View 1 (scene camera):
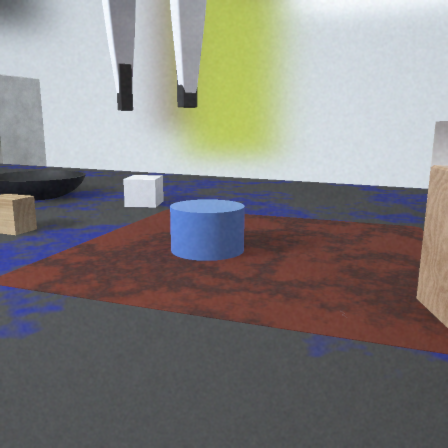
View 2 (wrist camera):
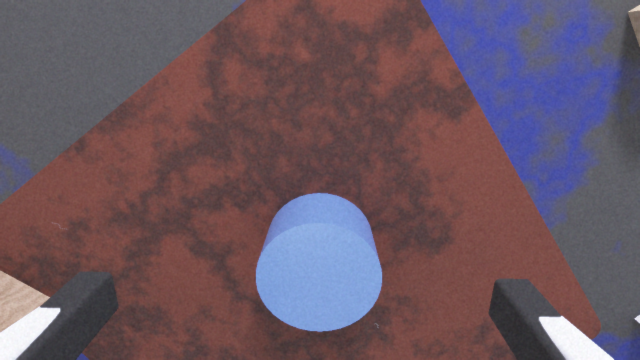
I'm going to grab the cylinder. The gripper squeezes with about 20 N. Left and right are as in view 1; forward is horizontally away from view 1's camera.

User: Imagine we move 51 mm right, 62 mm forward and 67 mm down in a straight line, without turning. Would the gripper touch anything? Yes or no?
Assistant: No
